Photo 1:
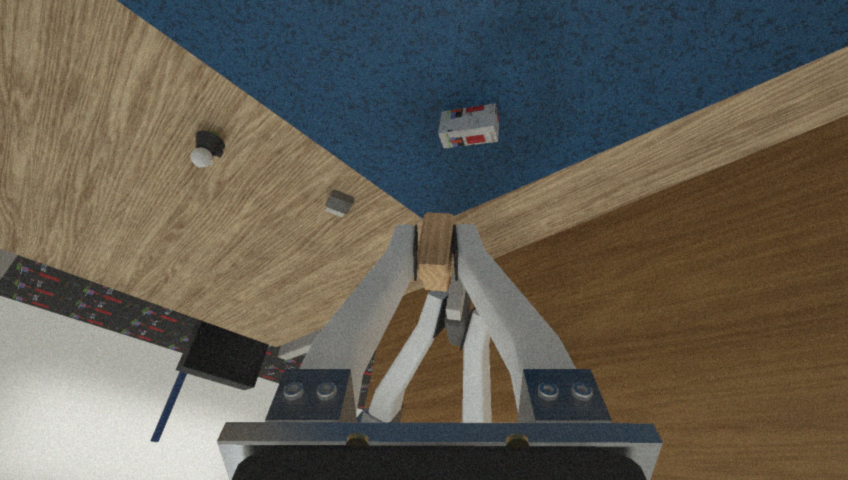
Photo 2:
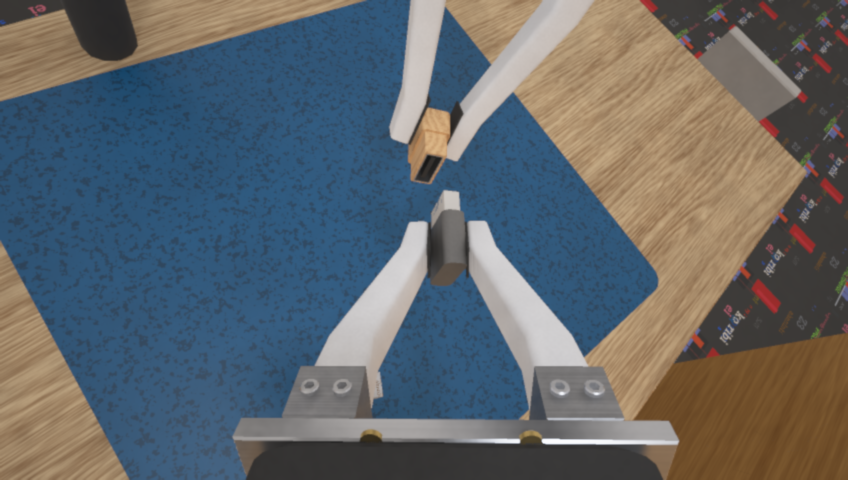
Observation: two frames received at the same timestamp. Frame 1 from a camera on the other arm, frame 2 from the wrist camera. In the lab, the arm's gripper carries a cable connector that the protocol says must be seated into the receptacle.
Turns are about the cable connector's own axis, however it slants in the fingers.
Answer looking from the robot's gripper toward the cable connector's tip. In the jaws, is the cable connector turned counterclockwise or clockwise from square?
Clockwise

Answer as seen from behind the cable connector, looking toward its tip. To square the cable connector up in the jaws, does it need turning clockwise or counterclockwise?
Counterclockwise

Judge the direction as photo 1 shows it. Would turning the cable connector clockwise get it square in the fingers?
Yes
